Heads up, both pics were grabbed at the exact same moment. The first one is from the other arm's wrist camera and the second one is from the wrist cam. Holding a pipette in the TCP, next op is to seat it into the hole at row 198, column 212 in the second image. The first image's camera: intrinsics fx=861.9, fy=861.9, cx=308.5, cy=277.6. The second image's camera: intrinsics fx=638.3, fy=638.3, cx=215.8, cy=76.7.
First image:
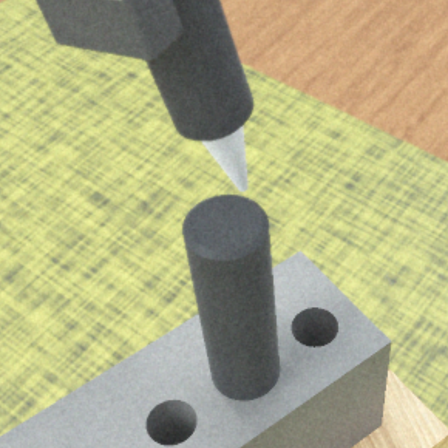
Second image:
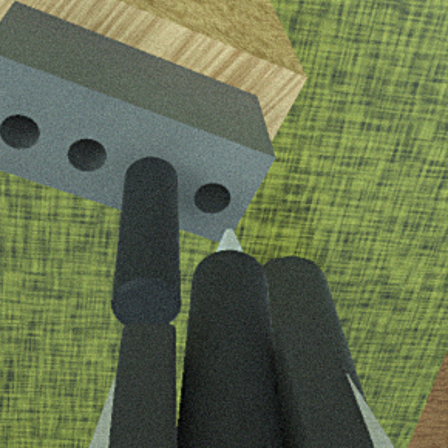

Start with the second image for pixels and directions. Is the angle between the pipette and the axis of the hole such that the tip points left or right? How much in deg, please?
right, 4.1°
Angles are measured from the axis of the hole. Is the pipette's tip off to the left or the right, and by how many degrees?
The right, 4.1°
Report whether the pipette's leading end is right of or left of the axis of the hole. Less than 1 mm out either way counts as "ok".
right
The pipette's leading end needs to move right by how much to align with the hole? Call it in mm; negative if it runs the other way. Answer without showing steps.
-3.1
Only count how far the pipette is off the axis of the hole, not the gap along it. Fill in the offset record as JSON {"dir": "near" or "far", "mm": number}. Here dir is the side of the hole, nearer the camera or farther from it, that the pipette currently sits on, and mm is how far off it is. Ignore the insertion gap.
{"dir": "near", "mm": 15.1}
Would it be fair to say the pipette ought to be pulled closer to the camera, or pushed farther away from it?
pushed
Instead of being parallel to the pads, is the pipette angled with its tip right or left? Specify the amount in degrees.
right, 4.6°
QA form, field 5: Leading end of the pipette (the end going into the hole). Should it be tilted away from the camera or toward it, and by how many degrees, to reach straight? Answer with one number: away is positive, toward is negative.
-10.1°
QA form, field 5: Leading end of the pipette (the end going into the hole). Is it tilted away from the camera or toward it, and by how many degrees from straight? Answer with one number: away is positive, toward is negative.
10.1°
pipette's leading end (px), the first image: (243, 187)
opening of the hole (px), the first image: (314, 327)
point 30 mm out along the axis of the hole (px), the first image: (313, 236)
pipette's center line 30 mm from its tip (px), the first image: (194, 61)
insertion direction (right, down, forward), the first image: [0.01, 0.60, 0.80]
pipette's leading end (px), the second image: (229, 232)
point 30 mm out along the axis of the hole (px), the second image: (220, 274)
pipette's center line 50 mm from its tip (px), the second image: (229, 408)
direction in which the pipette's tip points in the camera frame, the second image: [0.02, -0.26, 0.97]
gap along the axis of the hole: 34.4 mm
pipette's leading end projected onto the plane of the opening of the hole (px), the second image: (217, 149)
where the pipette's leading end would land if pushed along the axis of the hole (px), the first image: (255, 296)
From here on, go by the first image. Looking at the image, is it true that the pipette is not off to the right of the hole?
Yes
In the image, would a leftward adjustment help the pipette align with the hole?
No
